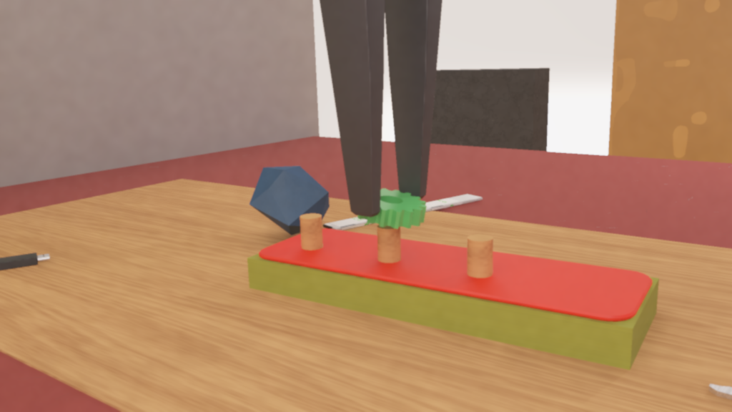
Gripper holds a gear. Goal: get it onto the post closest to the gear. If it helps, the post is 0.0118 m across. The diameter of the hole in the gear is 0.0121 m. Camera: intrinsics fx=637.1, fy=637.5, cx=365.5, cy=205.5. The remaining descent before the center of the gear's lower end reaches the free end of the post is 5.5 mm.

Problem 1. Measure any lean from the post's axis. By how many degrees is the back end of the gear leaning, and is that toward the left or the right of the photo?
9°, toward the right.
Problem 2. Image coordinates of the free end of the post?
[388, 226]
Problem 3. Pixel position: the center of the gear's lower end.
[388, 215]
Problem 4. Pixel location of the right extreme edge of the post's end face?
[400, 225]
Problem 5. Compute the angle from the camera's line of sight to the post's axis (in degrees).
75 degrees
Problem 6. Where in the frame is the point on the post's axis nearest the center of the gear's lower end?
[388, 215]
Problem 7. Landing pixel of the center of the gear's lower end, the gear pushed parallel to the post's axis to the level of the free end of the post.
[388, 226]
